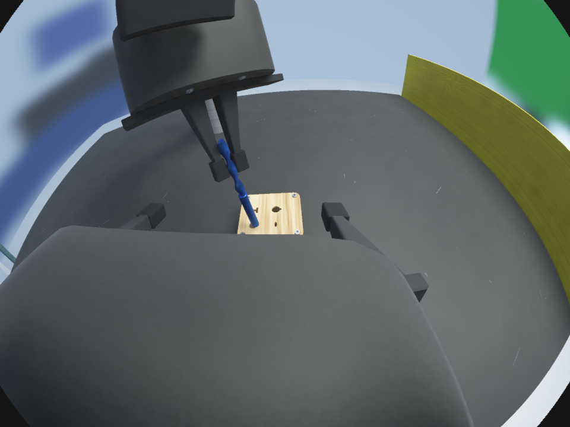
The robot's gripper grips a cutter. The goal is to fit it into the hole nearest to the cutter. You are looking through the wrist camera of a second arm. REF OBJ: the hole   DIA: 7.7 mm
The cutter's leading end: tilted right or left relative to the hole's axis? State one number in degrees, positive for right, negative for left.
7

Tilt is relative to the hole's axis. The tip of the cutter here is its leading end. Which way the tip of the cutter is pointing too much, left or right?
It points too much to the right.

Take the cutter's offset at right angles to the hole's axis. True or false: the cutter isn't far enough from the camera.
True

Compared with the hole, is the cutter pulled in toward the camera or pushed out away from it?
Pulled in

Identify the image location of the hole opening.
(253, 225)

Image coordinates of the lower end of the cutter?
(255, 224)

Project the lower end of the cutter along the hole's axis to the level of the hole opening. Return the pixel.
(256, 226)

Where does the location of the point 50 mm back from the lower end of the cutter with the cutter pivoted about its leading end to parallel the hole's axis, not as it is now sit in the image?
(246, 184)
